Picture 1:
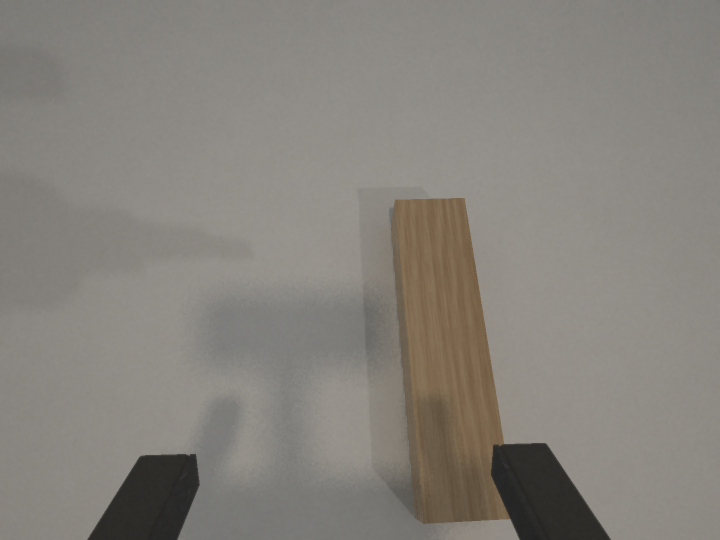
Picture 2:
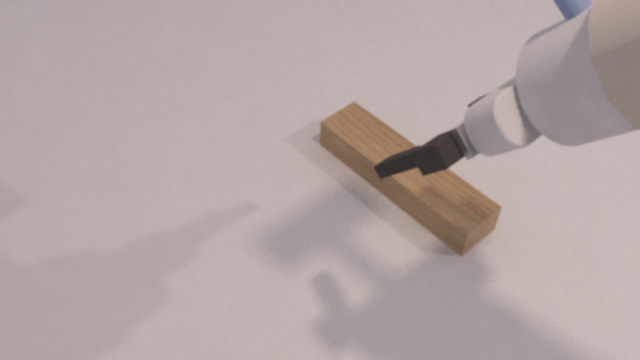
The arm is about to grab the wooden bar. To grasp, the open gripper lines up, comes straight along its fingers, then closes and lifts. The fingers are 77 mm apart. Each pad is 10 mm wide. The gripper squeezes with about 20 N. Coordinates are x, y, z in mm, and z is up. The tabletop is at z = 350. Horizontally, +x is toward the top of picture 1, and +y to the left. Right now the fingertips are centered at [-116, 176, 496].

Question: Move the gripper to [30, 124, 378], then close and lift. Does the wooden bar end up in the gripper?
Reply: Yes

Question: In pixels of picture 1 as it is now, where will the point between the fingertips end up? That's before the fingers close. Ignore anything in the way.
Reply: [432, 215]
